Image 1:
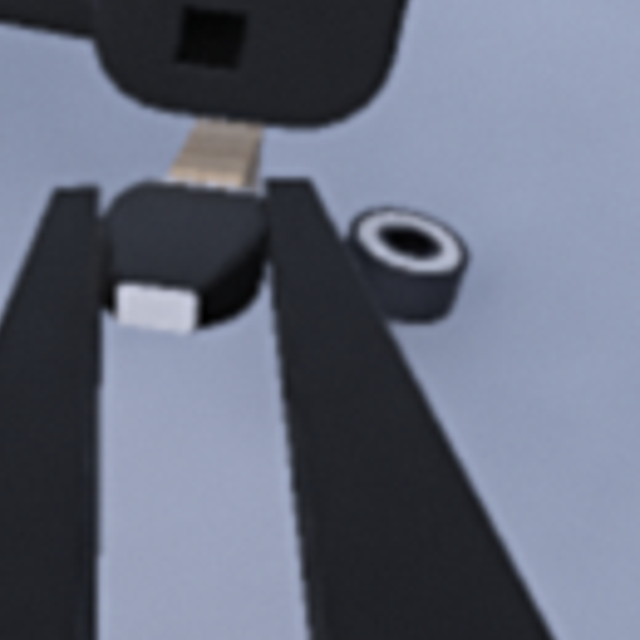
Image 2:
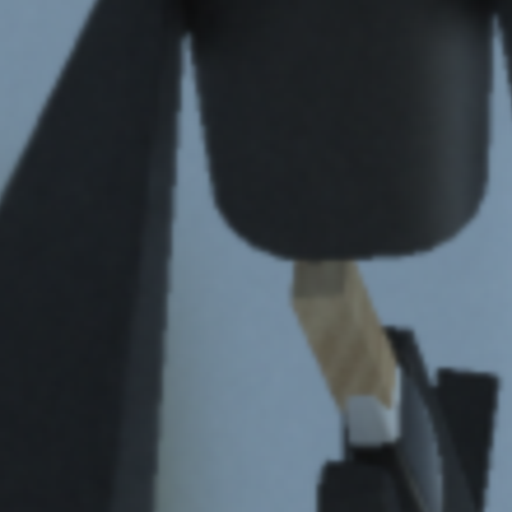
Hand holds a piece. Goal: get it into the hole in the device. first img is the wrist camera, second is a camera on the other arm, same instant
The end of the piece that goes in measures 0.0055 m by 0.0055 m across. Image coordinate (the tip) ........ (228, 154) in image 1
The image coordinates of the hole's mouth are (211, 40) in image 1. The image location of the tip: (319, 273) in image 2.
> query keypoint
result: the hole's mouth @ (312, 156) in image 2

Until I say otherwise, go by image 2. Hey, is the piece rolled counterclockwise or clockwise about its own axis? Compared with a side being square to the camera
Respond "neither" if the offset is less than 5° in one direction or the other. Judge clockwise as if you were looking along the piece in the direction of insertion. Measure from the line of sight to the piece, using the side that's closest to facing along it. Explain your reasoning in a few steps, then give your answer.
Across its tip, its midline runs from (291, 276) to (347, 270)
Square to the camera, that would run from (292, 285) to (346, 262)
So it's rolled about 23° counterclockwise
Final answer: counterclockwise
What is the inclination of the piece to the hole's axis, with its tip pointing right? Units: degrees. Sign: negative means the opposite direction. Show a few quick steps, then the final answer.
Tip at (319, 273)
30 mm back along its center line: (396, 453)
If it were straight, that would be at (330, 407)
The difference has a component of 61.0 px right
At about 9.58 px/mm, that's 61.0 / 9.58 = 6.4 mm
Its back end leans asin(6.4 / 30) = 12° that way, so its tip points left
Final answer: -12
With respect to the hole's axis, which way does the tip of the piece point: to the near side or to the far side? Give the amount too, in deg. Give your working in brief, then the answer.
Tip at (319, 273)
30 mm back along its center line: (396, 453)
If it were straight, that would be at (330, 407)
The difference has a component of 55.2 px to the near side
At about 9.14 px/mm, that's 55.2 / 9.14 = 6.0 mm
Its back end leans asin(6.0 / 30) = 12° that way, so its tip points to the far side
Final answer: far side, 12°
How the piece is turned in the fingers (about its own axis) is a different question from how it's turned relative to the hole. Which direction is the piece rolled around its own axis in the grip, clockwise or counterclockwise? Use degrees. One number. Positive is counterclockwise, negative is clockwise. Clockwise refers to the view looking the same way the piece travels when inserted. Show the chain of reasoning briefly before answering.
Across its tip, its midline runs from (291, 276) to (347, 270)
Square in the fingers, that would run from (292, 273) to (347, 274)
So it's rolled about 8° clockwise
Final answer: -8
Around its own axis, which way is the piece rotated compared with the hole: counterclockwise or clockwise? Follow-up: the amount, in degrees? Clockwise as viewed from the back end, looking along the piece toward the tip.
counterclockwise, 5°
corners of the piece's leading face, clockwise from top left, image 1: (198, 118), (264, 125), (257, 189), (192, 182)
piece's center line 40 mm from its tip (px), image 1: (166, 287)
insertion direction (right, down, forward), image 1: [0.02, -0.44, 0.90]
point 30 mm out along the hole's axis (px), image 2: (324, 314)
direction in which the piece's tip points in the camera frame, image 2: [-0.29, -0.75, -0.60]
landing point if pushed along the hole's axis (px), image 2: (309, 152)
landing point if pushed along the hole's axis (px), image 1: (215, 43)
